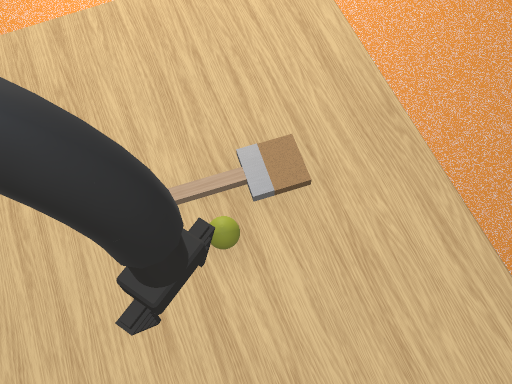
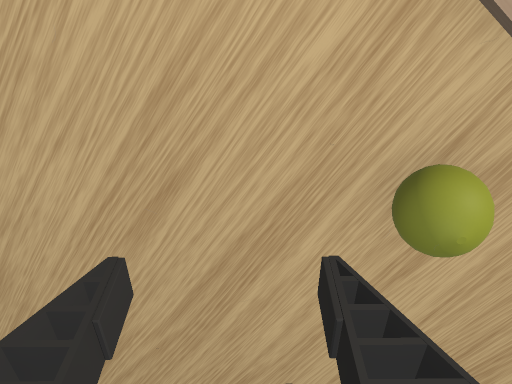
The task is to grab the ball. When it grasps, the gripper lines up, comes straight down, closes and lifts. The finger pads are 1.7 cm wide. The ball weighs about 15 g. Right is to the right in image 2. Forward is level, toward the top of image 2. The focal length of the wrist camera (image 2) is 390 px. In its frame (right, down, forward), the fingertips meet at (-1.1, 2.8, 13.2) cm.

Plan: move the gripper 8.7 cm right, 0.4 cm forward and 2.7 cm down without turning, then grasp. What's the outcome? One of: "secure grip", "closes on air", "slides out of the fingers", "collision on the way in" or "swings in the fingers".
secure grip

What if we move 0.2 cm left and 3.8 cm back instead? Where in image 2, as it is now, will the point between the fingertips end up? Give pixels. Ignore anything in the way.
(224, 346)

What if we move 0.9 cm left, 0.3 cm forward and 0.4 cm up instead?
(196, 276)

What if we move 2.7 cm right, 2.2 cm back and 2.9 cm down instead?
(293, 264)

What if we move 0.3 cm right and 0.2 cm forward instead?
(234, 271)
